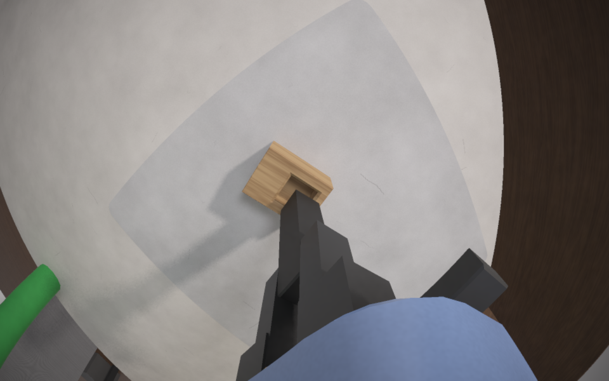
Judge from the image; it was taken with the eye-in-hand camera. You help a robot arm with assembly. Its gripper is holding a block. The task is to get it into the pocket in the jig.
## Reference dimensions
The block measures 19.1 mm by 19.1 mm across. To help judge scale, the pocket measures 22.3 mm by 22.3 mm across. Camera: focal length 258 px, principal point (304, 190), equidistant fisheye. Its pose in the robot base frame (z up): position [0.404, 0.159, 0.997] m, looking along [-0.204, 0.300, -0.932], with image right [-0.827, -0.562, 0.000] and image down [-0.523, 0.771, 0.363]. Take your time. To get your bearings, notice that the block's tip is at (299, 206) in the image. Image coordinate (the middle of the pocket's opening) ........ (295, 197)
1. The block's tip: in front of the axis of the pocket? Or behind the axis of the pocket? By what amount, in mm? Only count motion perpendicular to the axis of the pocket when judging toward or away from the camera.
behind, 5 mm
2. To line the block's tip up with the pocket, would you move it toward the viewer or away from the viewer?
toward
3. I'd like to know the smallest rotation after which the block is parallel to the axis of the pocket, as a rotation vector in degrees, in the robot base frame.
[0, 4, 0]
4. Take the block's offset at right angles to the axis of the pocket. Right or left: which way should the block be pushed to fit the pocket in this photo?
It should be pushed to the left.
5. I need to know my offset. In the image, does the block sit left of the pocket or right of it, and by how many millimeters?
Right of it, 3 mm
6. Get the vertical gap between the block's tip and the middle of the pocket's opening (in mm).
5 mm
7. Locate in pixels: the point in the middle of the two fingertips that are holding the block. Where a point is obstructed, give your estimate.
(304, 260)
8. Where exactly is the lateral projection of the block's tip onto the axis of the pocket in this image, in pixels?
(295, 199)
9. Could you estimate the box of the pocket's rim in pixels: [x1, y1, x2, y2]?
[274, 176, 318, 217]
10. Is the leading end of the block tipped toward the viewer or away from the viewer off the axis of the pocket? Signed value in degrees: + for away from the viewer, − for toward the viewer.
-2
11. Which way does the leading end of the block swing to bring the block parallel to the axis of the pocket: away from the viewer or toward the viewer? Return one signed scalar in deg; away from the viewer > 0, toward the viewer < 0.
+2
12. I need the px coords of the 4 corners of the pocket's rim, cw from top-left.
(291, 176), (318, 193), (300, 217), (274, 201)
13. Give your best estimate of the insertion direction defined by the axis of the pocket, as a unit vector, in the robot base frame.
[0.00, 0.00, -1.00]
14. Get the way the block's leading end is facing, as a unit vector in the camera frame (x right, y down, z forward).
[-0.06, -0.39, 0.92]
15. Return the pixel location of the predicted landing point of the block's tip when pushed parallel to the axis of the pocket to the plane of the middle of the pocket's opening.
(299, 203)
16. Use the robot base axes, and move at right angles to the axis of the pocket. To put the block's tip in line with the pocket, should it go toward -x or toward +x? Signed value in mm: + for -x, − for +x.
-5
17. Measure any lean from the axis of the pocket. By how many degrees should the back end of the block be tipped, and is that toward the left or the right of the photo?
4°, toward the left.
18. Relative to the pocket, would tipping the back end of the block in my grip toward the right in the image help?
No
